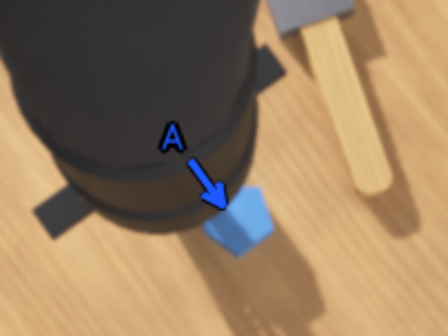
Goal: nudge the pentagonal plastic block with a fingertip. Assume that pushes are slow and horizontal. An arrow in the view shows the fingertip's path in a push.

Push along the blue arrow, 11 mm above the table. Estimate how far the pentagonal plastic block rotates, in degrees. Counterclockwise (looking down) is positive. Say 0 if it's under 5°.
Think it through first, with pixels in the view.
The push goes from (191, 162) to (222, 204).
In the view, it goes mostly down.
The center of mass is at (237, 220).
The push's line passes through the center of mass.
Pushing down, through the center of mass, slides it with almost no turn.
Answer: 0
